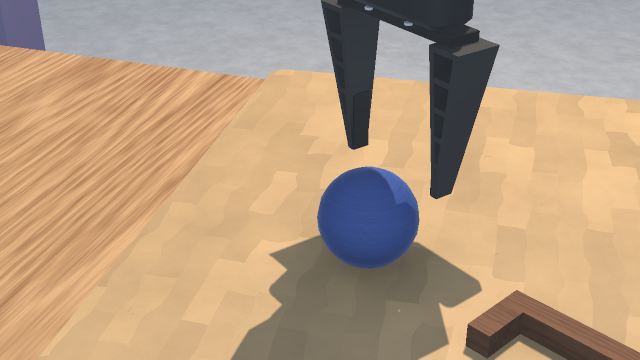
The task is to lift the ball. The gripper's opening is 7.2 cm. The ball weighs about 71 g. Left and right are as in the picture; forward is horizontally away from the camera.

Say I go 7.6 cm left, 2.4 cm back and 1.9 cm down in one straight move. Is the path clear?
No.
